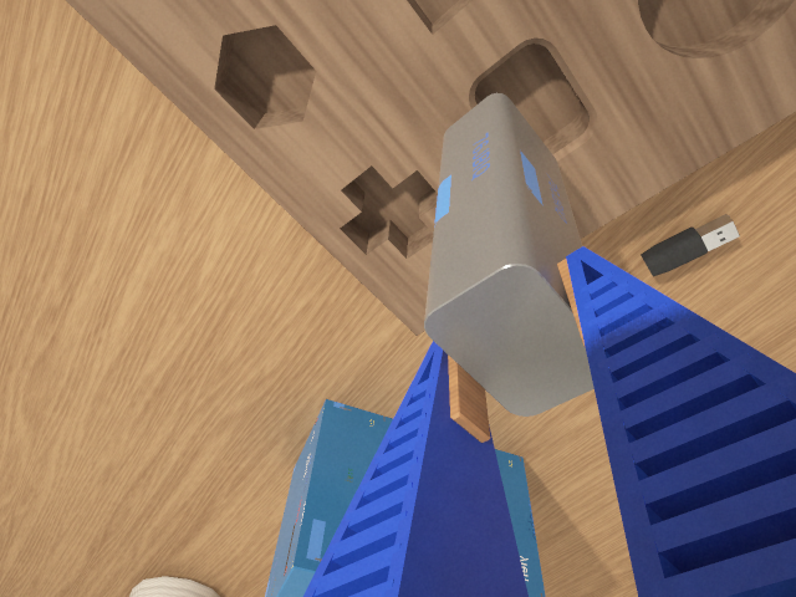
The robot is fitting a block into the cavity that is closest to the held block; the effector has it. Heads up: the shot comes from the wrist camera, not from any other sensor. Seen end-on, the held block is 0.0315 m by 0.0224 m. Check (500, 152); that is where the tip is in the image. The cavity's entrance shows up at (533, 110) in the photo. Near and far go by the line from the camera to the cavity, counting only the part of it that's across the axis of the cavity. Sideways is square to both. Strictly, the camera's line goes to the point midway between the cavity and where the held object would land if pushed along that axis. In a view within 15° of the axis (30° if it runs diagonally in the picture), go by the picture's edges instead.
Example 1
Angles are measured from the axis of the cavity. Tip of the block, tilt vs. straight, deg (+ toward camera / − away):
-2°
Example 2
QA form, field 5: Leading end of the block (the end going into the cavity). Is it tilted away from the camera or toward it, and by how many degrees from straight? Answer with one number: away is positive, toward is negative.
2°
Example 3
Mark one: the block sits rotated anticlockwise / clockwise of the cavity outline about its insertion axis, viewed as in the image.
anticlockwise
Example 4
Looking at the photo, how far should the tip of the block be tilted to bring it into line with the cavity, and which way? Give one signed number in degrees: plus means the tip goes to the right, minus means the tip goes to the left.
-3°
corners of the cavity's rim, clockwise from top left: (467, 93), (539, 36), (597, 127), (528, 174)
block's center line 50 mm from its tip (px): (510, 241)
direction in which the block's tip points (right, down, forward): [0.11, -0.60, 0.79]
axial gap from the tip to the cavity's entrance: 20 mm
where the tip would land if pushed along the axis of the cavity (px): (494, 128)
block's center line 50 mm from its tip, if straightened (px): (523, 241)
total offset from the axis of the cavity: 13 mm
